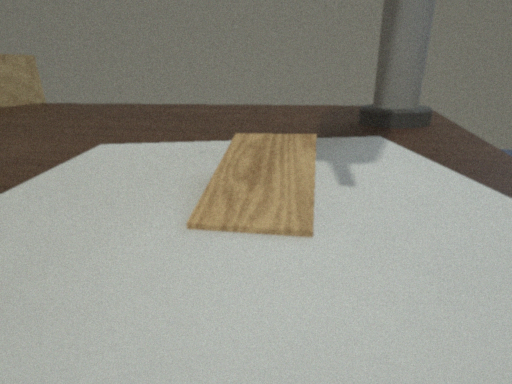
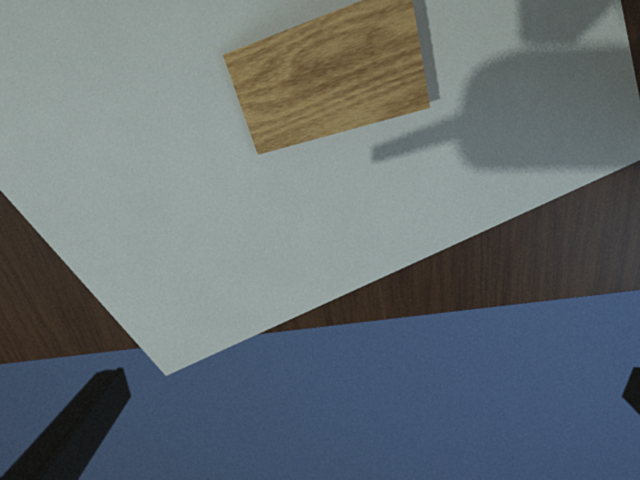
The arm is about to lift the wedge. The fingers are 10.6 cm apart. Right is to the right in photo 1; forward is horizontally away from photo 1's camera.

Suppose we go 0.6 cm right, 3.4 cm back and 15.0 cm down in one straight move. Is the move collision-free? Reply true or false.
true
